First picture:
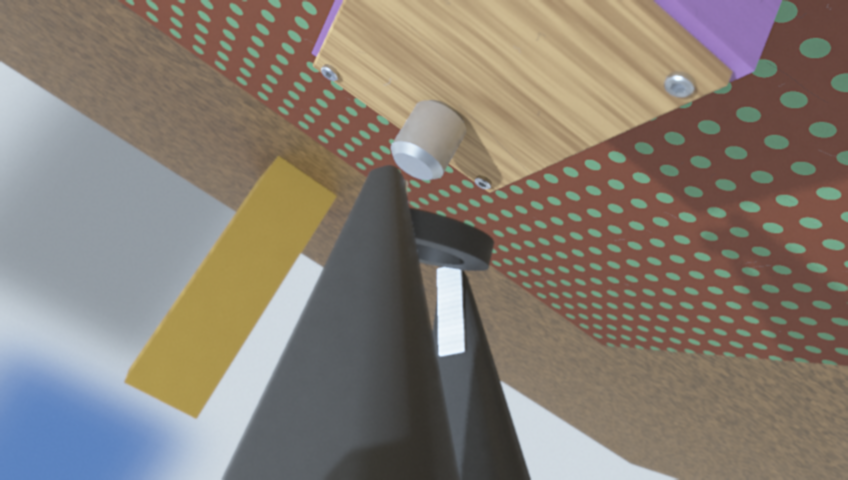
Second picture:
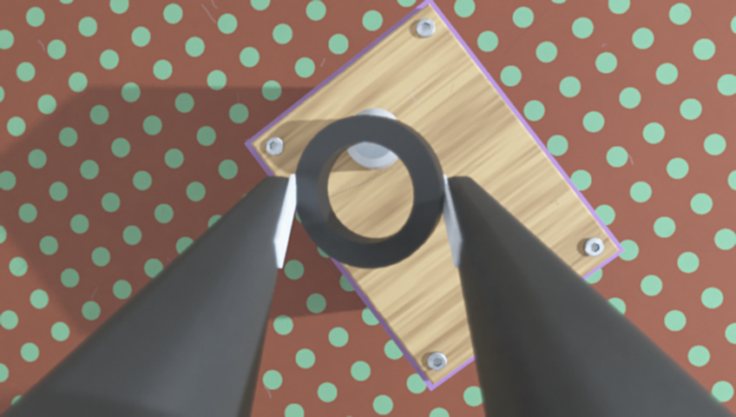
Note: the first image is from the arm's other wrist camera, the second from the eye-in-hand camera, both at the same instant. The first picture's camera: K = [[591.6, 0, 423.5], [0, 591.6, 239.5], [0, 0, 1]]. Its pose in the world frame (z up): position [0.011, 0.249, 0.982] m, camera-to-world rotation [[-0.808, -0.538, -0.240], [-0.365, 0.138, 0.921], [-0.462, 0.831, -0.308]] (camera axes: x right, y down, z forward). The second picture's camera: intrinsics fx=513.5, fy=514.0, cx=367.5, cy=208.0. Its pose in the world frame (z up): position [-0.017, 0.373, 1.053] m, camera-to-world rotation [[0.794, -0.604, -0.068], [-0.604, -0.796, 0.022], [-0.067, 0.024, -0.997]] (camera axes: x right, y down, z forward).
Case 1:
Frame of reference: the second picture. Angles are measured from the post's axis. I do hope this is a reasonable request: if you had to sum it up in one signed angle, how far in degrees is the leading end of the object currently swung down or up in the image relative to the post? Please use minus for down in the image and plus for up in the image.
+7°
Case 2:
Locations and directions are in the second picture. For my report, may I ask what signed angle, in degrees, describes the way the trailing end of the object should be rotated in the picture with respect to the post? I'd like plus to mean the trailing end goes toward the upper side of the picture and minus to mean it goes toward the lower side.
+7°
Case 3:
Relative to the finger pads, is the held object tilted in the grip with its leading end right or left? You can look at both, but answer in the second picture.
Right
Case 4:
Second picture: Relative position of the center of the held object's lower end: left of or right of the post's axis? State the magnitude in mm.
Right, 0.8 mm
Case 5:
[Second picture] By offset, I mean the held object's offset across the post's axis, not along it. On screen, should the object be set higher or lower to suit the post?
higher
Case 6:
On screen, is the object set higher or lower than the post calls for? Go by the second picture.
lower
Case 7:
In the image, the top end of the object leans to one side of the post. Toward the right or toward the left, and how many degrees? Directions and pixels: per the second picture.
Toward the left, 15°
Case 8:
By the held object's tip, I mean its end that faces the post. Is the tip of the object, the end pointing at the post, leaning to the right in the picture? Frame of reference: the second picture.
Yes
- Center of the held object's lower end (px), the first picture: (425, 226)
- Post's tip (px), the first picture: (413, 166)
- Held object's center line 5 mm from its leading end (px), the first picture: (420, 246)
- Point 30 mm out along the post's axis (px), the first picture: (356, 263)
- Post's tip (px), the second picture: (373, 136)
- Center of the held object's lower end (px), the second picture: (372, 190)
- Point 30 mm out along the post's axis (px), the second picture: (364, 119)
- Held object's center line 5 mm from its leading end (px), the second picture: (365, 192)
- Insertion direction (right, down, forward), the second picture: [0.07, -0.02, 1.00]
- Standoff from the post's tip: 16.2 mm
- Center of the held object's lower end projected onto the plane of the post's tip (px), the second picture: (376, 190)
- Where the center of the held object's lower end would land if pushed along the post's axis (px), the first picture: (455, 172)
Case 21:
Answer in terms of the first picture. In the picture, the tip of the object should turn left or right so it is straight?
right
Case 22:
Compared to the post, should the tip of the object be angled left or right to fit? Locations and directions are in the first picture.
Right.
